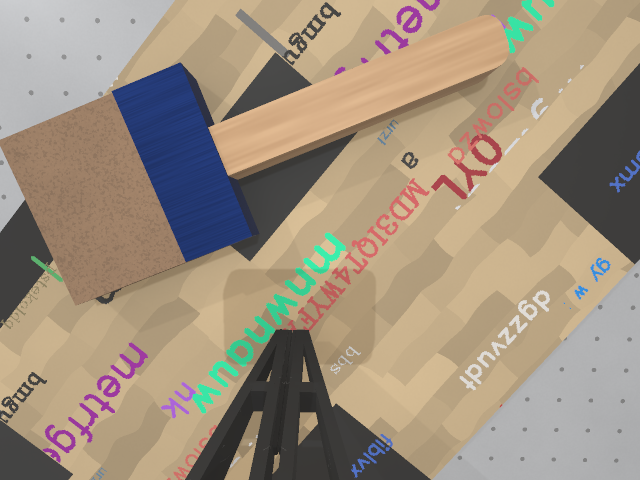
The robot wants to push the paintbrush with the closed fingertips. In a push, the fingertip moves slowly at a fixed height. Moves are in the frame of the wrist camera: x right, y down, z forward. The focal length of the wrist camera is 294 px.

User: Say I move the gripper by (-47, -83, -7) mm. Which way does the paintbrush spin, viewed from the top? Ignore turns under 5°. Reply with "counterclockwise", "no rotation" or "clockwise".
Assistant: clockwise
